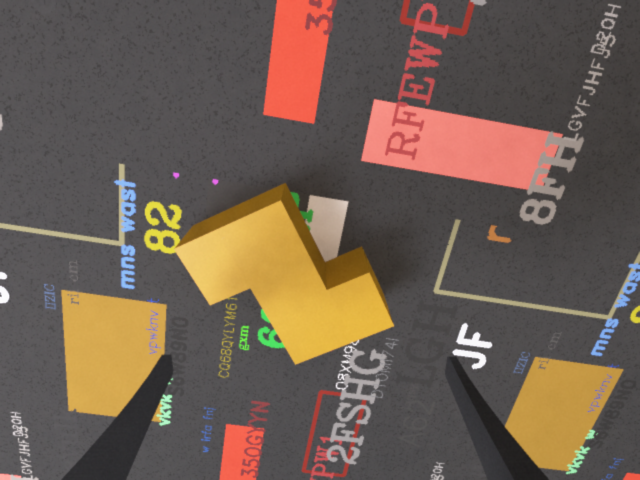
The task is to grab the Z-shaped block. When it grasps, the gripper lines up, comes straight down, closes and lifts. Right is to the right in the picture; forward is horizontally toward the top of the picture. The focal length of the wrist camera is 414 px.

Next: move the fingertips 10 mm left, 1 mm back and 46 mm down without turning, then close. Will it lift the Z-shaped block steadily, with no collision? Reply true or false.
true

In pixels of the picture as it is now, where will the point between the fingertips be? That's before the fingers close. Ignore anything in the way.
[290, 304]

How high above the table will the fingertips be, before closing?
14 mm
